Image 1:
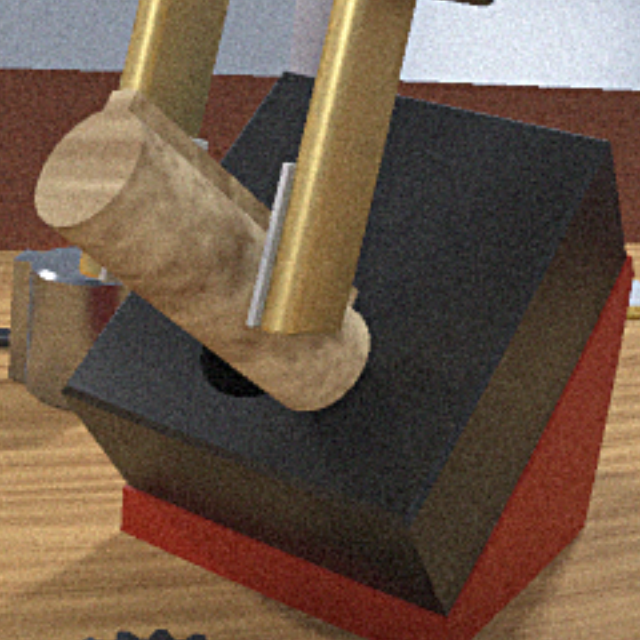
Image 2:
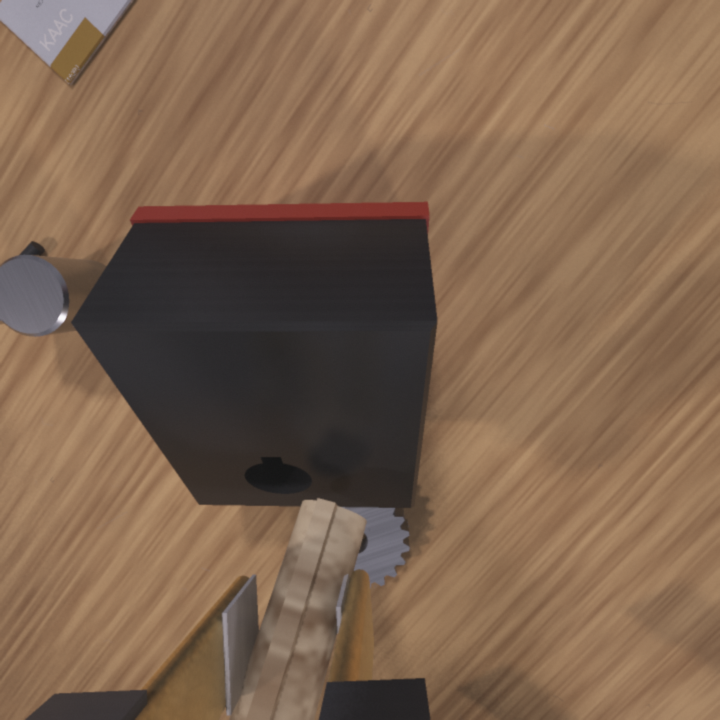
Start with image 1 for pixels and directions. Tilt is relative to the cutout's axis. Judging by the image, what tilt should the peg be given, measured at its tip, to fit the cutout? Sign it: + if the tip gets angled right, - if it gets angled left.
-18°
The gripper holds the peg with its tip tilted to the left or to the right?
The tip is tilted to the right.
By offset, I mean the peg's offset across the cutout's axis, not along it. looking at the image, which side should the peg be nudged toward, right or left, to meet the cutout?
left
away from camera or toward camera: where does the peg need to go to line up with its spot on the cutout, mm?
away from camera, 14.9 mm
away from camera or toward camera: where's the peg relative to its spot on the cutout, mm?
toward camera, 14.9 mm
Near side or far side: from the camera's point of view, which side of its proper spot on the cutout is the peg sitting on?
Near side
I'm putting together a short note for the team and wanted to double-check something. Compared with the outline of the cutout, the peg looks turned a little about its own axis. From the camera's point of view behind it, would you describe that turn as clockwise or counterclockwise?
Counterclockwise
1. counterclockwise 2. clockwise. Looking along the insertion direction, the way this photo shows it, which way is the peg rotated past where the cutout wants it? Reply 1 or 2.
1
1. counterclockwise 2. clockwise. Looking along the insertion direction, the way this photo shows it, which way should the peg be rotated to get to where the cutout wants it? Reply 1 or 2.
2
